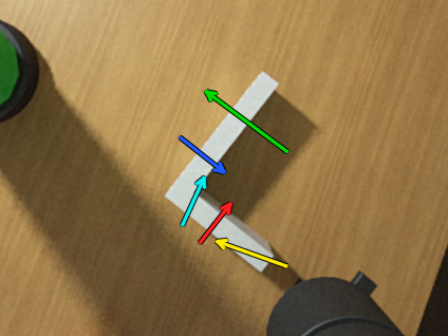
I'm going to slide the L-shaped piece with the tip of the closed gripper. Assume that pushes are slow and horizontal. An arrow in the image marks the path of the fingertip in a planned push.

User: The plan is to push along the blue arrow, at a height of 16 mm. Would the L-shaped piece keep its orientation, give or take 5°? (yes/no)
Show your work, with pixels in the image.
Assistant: The push goes from (180, 137) to (223, 171).
In the image, it goes mostly right.
The center of mass is at (223, 172).
The push's line passes through the center of mass.
Pushing right, through the center of mass, slides it with almost no turn.
Answer: yes
